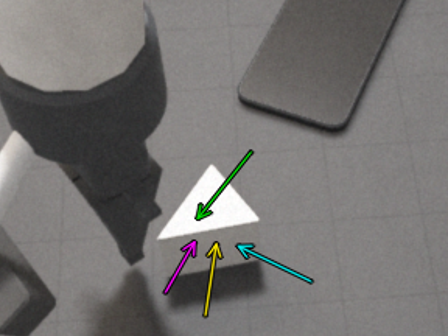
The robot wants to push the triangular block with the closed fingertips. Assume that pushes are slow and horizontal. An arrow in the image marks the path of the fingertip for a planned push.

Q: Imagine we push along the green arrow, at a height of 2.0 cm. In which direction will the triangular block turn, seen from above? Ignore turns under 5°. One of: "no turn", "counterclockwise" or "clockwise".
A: counterclockwise
